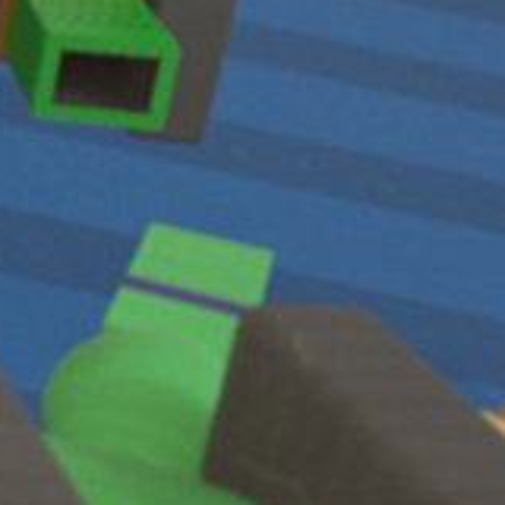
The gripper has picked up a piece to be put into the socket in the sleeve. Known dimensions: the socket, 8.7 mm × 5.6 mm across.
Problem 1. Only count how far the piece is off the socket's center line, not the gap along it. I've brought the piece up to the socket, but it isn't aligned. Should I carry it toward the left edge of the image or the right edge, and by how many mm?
The left edge, 1.7 mm
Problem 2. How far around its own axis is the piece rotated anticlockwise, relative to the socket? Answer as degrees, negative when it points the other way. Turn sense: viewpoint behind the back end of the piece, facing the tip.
0.0
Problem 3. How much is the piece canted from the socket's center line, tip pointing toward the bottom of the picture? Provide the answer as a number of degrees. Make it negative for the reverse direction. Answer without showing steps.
+1.6
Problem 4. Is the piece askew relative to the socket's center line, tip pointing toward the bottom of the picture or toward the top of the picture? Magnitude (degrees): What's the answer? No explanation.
1.6° down
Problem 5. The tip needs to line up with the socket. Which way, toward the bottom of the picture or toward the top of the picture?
up
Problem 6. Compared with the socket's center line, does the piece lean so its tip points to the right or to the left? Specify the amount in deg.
21.6° right
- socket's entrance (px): [105, 81]
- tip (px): [204, 266]
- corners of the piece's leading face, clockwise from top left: [155, 223], [270, 251], [255, 310], [142, 281]
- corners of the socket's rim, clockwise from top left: [60, 48], [162, 57], [149, 115], [49, 105]
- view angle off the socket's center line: 23.3°
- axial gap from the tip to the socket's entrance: 28.8 mm
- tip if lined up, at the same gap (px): [190, 213]
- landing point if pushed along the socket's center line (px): [117, 126]
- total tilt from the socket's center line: 21.7°
